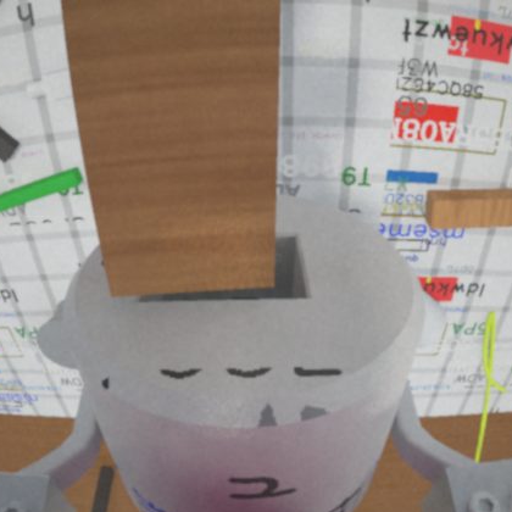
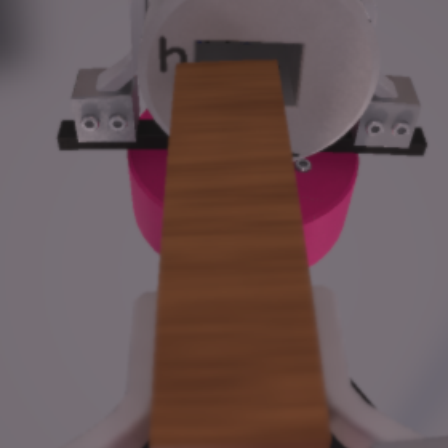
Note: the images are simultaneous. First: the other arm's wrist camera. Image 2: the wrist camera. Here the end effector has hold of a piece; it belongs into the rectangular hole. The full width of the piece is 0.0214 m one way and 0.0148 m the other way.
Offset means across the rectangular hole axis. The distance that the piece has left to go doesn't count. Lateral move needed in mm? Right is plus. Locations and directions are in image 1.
4 mm
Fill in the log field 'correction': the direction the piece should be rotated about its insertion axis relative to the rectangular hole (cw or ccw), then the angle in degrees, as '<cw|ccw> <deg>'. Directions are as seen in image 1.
cw 4
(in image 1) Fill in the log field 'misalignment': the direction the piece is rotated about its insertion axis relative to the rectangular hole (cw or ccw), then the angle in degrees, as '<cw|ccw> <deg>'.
ccw 4
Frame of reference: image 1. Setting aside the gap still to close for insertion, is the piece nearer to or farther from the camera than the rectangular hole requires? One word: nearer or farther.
nearer
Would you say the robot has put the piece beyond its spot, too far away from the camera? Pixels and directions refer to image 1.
No
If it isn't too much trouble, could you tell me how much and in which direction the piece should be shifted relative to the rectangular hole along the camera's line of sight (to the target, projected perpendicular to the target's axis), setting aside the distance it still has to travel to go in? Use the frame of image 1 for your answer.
2 mm away from the camera
